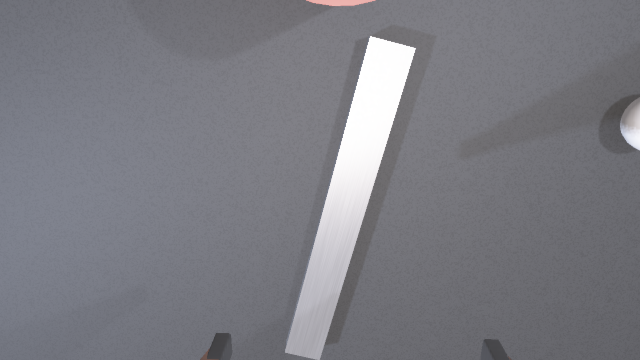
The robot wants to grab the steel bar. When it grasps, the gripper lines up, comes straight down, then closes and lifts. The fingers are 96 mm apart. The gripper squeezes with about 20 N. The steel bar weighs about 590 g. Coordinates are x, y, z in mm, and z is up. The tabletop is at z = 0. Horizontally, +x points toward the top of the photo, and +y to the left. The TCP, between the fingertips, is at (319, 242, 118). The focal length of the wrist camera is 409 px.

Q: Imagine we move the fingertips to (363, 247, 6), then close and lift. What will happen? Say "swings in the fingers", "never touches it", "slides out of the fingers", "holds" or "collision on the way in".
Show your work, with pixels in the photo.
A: Open fingertips: (262, 156) and (420, 158)
Their height above the table: 6 mm
Way in: clear.
The fingers overlap it by 7 mm from their tips.
Width at the pads: 26 mm
Once gripped, the pads press on it about 10° from head-on.
Weight: about 590 g
Center of mass: (341, 216), 40 mm horizontally from the middle of where it's gripped
That's more twist than the pads can resist.
Answer: swings in the fingers

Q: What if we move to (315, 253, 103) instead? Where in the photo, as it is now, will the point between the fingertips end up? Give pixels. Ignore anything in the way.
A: (329, 328)

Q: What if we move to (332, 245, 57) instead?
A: (345, 242)

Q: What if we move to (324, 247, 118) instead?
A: (344, 336)

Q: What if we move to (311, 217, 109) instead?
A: (417, 350)
